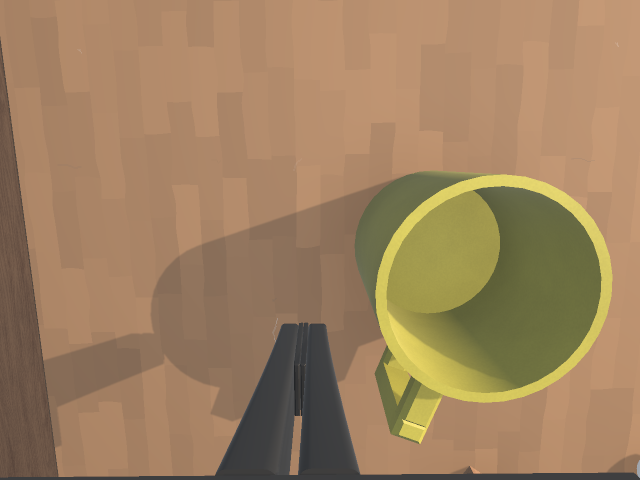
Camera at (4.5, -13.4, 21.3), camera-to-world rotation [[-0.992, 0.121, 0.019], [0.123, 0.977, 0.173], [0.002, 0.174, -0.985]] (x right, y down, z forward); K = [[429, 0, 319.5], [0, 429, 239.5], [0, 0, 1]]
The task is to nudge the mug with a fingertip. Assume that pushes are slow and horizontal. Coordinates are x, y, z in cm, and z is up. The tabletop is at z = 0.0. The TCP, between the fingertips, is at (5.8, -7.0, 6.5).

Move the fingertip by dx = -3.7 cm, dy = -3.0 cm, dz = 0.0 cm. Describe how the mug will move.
It slides, and turns clockwise by about 25° (seen from above).

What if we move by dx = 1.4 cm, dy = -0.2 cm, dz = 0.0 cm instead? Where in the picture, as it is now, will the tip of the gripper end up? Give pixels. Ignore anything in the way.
(264, 344)

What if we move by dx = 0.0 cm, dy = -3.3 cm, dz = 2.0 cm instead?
(287, 268)
